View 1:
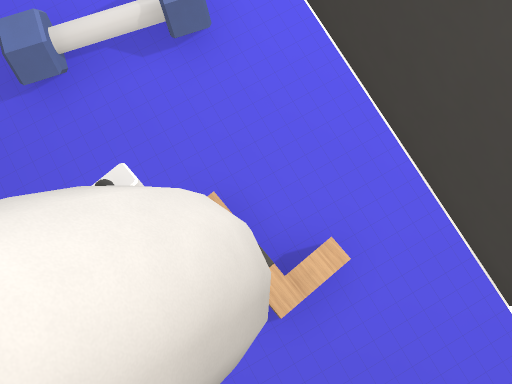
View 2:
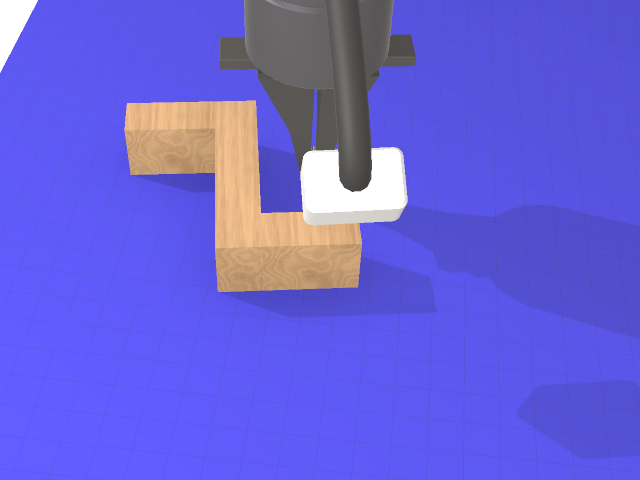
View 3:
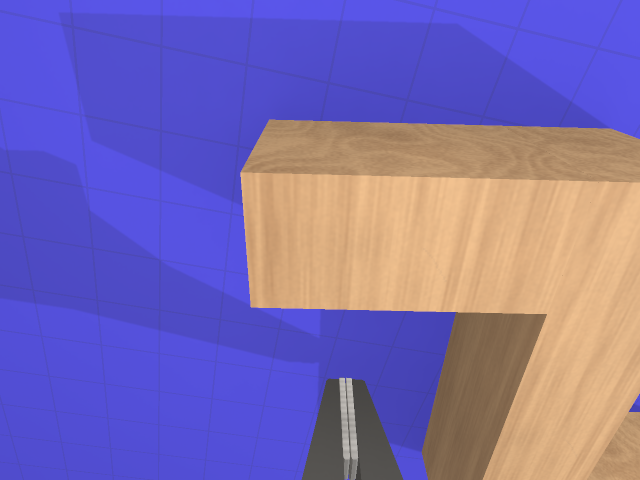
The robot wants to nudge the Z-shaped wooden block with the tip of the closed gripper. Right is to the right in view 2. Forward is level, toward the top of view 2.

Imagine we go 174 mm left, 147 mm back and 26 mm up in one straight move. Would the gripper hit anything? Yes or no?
Yes
